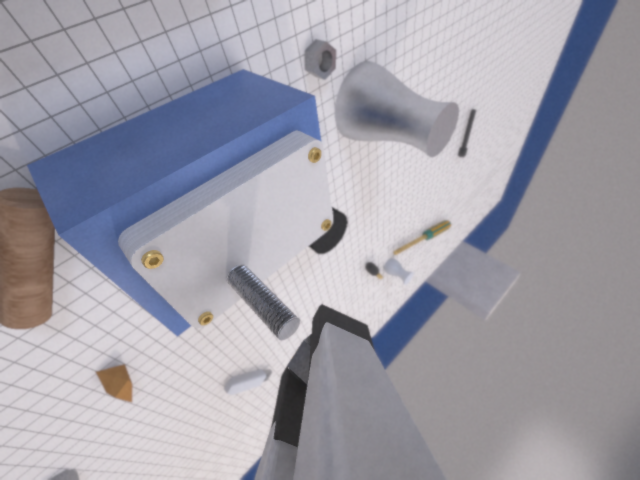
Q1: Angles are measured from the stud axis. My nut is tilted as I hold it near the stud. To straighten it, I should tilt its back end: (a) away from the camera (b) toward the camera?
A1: b
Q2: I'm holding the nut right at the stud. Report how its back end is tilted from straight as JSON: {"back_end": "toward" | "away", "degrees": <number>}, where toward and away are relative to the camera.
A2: {"back_end": "away", "degrees": 7}
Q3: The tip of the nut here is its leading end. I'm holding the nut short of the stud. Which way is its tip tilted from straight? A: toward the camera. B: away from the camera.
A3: A
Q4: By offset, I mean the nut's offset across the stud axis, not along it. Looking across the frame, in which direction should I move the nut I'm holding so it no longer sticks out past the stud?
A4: To the right.
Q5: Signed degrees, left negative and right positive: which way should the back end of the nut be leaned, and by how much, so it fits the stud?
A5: -5°
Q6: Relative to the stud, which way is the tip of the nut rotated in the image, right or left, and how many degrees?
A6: Left, 5 degrees
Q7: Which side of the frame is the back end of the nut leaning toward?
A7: Right
